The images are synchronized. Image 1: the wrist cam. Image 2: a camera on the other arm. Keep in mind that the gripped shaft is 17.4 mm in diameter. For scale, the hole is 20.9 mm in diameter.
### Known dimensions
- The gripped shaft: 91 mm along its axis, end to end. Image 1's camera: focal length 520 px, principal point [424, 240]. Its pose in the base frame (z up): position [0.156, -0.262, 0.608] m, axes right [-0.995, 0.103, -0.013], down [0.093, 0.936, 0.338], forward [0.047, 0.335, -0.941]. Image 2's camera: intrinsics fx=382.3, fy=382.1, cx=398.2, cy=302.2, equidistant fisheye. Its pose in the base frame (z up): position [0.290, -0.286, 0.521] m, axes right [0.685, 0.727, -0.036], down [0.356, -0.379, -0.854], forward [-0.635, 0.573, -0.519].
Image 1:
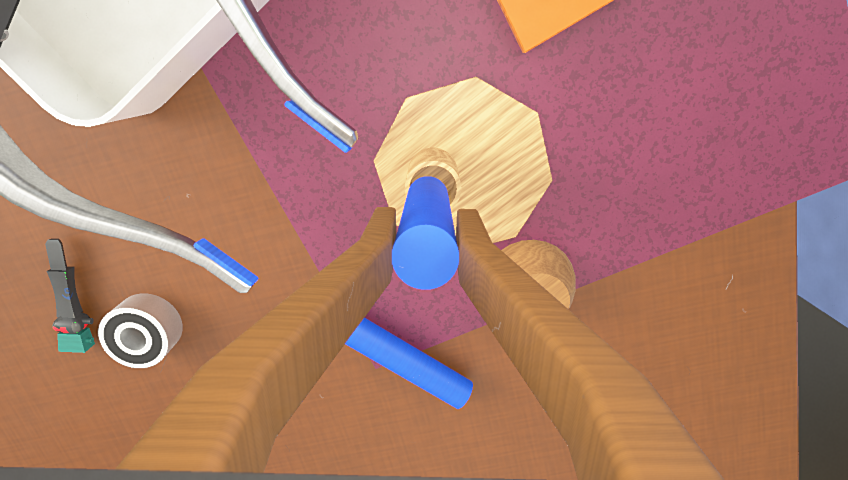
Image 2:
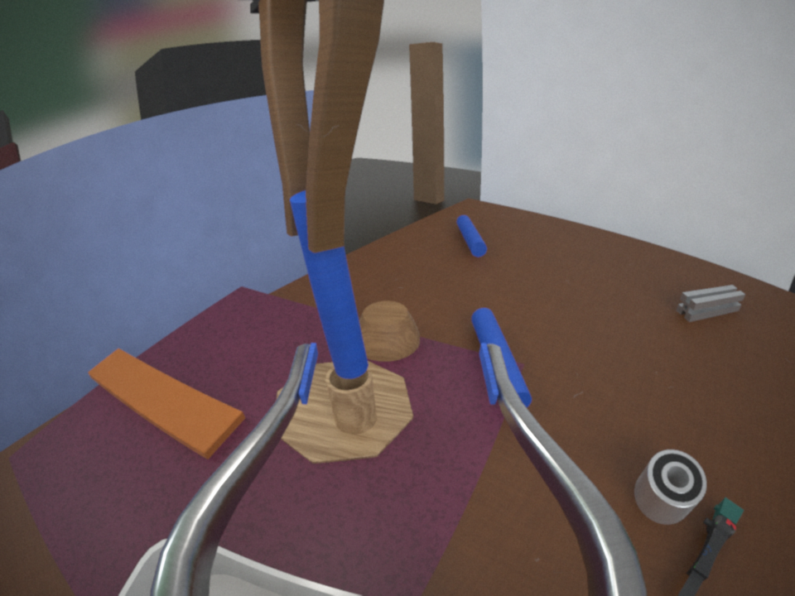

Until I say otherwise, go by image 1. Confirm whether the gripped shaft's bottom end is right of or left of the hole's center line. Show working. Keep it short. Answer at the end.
Tip at [427, 196], hole at [433, 188]
Gap along the axis ≈ 7.6 mm
Pushed straight in, it lands at [427, 192]
Its miss has a component of 5.2 px left
Scale that way ≈ 2.27 px/mm
Offset = 5.2 / 2.27 = 2.3 mm
Final answer: Left
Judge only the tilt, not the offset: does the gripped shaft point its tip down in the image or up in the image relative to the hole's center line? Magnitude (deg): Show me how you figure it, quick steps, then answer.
Tip at [427, 196]
50 mm back along its center line: [426, 222]
If it were straight, that would be at [426, 235]
The difference has a component of 12.7 px up in the image
At about 2.83 px/mm, that's 12.7 / 2.83 = 4.5 mm
Its rear end leans asin(4.5 / 50) = 5° that way, so its tip points down in the image
Final answer: Down, 5°
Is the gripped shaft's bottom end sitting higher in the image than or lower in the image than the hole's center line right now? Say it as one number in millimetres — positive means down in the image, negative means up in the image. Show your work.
Tip at [427, 196], hole at [433, 188]
Gap along the axis ≈ 7.6 mm
Pushed straight in, it lands at [427, 192]
Its miss has a component of 3.3 px down in the image
Scale that way ≈ 2.21 px/mm
Offset = 3.3 / 2.21 = 1.5 mm
Final answer: 1.5
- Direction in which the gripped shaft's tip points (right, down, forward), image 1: [0.01, -0.25, 0.97]
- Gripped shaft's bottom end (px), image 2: [351, 366]
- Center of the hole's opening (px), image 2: [348, 376]
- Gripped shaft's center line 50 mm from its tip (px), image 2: [331, 284]
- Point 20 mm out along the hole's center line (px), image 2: [344, 346]
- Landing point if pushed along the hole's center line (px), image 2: [353, 377]
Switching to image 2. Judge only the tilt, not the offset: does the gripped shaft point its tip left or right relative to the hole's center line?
Right
